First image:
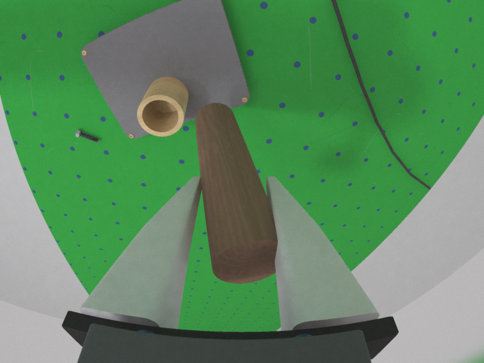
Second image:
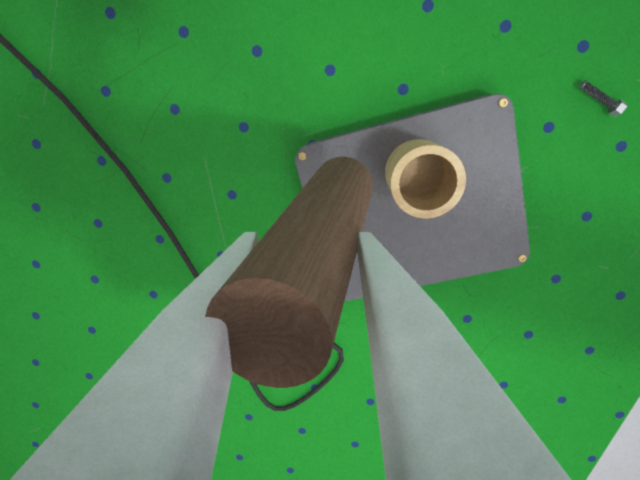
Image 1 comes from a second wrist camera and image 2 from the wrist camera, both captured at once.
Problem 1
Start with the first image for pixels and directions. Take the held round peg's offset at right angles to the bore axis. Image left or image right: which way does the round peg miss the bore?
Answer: Image right
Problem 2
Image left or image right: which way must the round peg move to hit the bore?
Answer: Image left
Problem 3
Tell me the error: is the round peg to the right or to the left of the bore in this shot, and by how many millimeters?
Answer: To the right, 40.7 millimeters
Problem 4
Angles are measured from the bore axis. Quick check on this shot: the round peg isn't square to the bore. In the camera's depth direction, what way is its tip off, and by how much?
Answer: Away from the camera, 7°
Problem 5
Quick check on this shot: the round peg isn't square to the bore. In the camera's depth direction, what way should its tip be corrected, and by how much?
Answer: Toward the camera, 7°
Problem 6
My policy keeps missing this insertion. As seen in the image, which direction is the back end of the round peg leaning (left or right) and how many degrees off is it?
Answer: Right, 5 degrees
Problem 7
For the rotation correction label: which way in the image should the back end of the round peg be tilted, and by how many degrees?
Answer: Left, 5°
